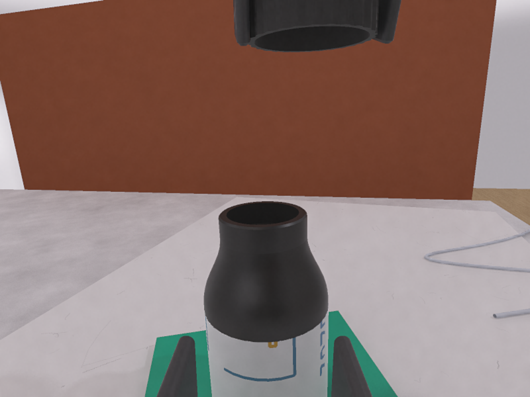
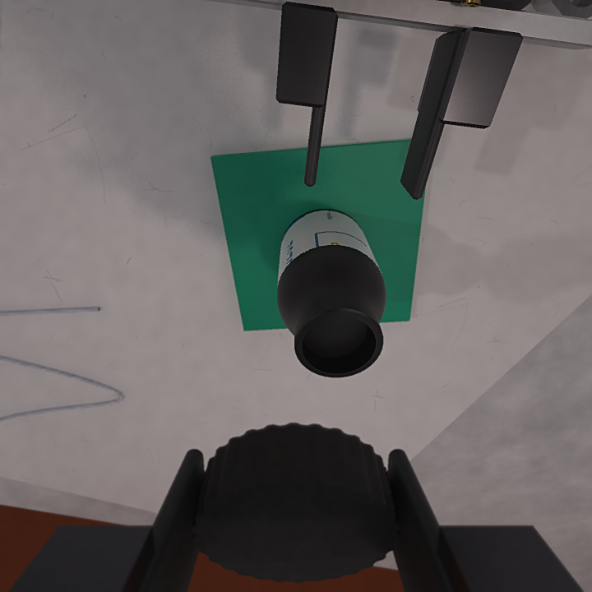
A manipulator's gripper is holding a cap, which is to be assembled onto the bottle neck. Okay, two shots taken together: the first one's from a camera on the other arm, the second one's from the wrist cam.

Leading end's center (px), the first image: [310, 40]
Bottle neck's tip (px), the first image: [262, 212]
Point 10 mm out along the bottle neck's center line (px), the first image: [261, 188]
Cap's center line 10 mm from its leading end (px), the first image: [310, 7]
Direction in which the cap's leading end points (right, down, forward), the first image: [0.04, 0.97, 0.24]
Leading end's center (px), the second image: [296, 482]
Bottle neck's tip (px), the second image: [338, 346]
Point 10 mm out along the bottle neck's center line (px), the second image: [341, 363]
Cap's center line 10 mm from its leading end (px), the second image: [296, 529]
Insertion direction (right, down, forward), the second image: [0.00, -0.52, 0.85]
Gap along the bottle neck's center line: 61.4 mm
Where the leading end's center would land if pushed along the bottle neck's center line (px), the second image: [296, 324]
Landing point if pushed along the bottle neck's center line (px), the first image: [310, 218]

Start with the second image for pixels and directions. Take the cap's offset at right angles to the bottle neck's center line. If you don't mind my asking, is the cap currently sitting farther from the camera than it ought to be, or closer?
closer

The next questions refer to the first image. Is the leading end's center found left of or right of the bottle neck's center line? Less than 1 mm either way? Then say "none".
Right

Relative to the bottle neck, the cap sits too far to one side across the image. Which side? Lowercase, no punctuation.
right

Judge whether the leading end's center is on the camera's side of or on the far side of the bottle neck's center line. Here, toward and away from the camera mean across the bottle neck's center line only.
Camera's side

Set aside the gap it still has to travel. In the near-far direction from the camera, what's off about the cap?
It's too near the camera.
